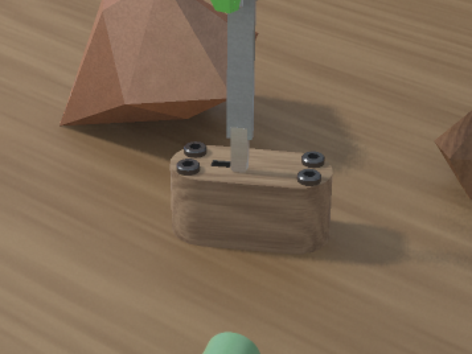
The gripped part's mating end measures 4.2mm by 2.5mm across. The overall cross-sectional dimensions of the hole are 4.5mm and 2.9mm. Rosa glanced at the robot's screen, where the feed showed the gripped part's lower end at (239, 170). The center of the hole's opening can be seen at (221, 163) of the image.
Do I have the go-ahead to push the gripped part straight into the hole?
No. Tilt the gripped part's tail end 4 degrees towards the camera, pivoting on its tip. Twist it 2 degrees counterclockwise, as seen from its tail end. Shift the gripped part 5 mm left and 4 mm away from the camera. Then guide it straight in.

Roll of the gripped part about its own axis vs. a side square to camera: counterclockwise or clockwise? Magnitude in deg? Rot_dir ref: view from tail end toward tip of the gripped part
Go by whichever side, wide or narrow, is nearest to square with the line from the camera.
Hard to tell from this view: somewhere between 20 degrees clockwise and 17 degrees counterclockwise. I'd look again from closer, or from another side.

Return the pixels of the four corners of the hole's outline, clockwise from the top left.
(213, 160), (231, 161), (229, 167), (211, 165)

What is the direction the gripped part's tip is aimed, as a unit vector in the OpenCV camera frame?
[-0.04, 0.90, 0.44]

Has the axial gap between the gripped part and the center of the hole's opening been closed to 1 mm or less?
Yes

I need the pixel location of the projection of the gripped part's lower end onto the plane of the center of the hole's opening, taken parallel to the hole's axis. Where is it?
(239, 171)
